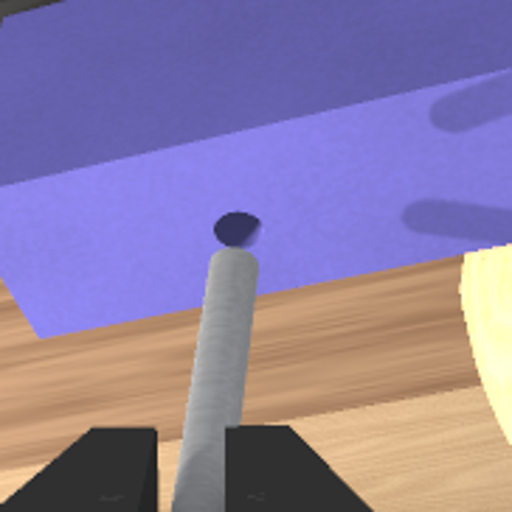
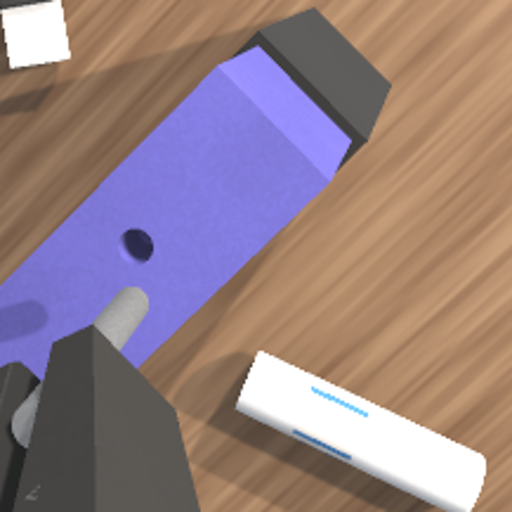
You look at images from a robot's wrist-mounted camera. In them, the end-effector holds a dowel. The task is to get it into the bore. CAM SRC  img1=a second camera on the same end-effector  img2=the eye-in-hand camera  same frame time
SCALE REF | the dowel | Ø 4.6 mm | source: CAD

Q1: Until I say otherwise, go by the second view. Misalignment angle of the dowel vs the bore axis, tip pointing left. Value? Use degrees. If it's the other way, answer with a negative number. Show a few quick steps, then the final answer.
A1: Tip at (131, 303)
10 mm back along its center line: (112, 328)
If it were straight, that would be at (108, 330)
The difference has a component of 4.6 px right
At about 8.01 px/mm, that's 4.6 / 8.01 = 0.6 mm
Its rear end leans asin(0.6 / 10) = 3° that way, so its tip points left
So: 3
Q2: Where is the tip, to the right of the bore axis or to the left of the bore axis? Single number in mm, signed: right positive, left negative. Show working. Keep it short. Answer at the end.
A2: Tip at (131, 303), bore at (135, 246)
Gap along the axis ≈ 10.5 mm
Pushed straight in, it lands at (153, 280)
Its miss has a component of 17.4 px right
Scale that way ≈ 6.98 px/mm
Offset = 17.4 / 6.98 = 2.5 mm
So: 2.5
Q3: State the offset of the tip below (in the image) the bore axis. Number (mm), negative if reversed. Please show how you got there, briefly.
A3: Tip at (131, 303), bore at (135, 246)
Gap along the axis ≈ 10.5 mm
Pushed straight in, it lands at (153, 280)
Its miss has a component of 32.6 px toward the bottom of the picture
Scale that way ≈ 7.14 px/mm
Offset = 32.6 / 7.14 = 4.6 mm
So: 4.6
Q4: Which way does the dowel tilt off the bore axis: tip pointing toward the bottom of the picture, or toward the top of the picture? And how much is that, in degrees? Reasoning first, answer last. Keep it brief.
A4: Tip at (131, 303)
10 mm back along its center line: (112, 328)
If it were straight, that would be at (108, 330)
The difference has a component of 2.3 px toward the top of the picture
At about 8.21 px/mm, that's 2.3 / 8.21 = 0.3 mm
Its rear end leans asin(0.3 / 10) = 2° that way, so its tip points toward the bottom of the picture
So: Down, 2°
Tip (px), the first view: (234, 265)
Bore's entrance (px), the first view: (238, 230)
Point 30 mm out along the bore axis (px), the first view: (228, 469)
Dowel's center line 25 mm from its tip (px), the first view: (204, 483)
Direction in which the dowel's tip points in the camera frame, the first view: [0.10, -0.69, 0.72]
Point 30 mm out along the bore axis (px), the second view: (60, 317)
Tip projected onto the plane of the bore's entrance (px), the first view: (237, 191)
